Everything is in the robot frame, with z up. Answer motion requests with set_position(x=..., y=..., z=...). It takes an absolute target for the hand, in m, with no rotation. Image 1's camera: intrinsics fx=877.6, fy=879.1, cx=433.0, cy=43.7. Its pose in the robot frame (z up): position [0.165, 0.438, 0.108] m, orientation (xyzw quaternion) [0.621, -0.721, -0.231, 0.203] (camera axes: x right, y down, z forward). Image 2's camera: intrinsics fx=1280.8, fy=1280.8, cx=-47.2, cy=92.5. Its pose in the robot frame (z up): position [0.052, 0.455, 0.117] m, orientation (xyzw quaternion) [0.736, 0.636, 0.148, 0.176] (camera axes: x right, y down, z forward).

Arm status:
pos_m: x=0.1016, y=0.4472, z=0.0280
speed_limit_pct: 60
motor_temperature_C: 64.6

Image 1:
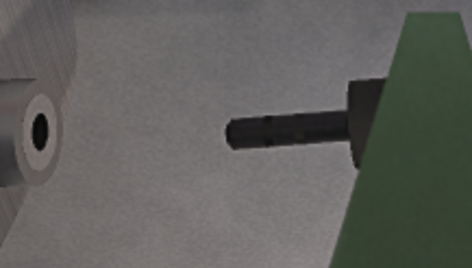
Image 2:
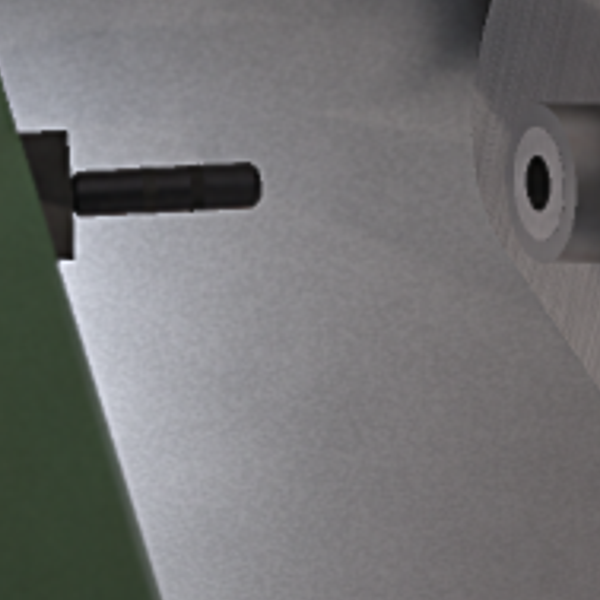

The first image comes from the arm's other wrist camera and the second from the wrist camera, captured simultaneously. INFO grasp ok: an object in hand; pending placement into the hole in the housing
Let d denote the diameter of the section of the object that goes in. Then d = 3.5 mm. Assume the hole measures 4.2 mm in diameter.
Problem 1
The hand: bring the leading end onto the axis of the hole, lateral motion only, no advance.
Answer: set_position(x=0.1020, y=0.4471, z=0.0275)
